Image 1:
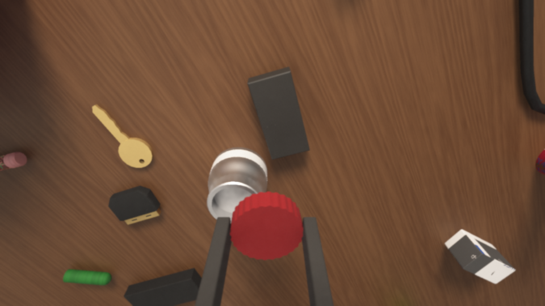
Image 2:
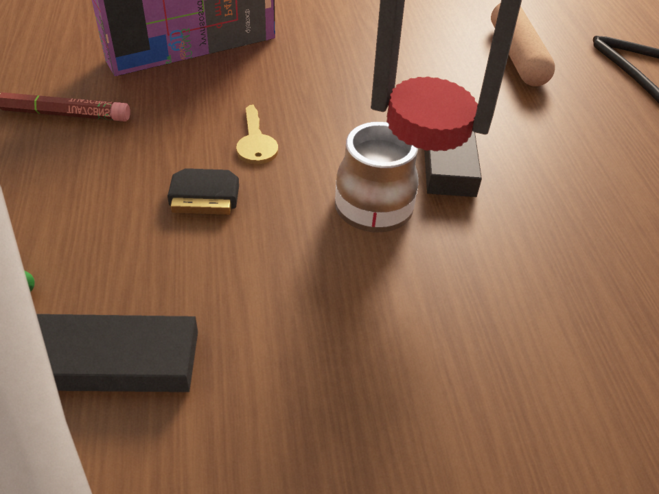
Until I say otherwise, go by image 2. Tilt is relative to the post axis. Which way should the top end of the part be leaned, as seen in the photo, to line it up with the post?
Left
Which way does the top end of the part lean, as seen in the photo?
Right
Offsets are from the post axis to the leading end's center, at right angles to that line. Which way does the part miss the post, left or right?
right
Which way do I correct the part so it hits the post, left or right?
left
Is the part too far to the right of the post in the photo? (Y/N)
Y
